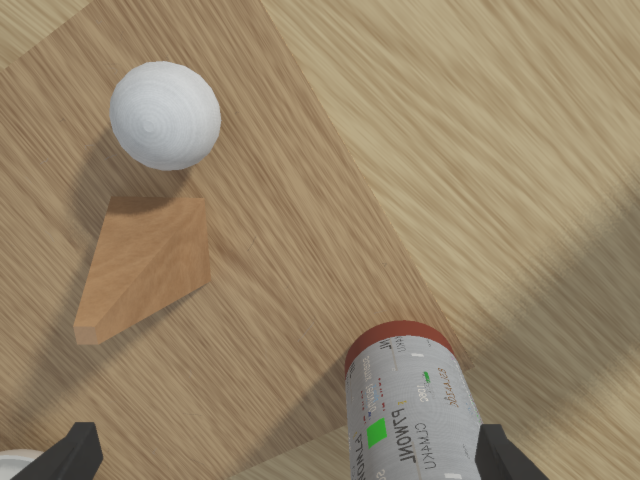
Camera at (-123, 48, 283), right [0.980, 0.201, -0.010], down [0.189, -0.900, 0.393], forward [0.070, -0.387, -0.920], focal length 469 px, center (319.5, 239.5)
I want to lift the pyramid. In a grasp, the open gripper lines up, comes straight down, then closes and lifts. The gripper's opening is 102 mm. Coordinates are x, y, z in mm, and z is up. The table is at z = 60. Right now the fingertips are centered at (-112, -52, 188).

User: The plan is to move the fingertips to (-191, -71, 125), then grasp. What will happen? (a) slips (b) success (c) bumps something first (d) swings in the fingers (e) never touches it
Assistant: b
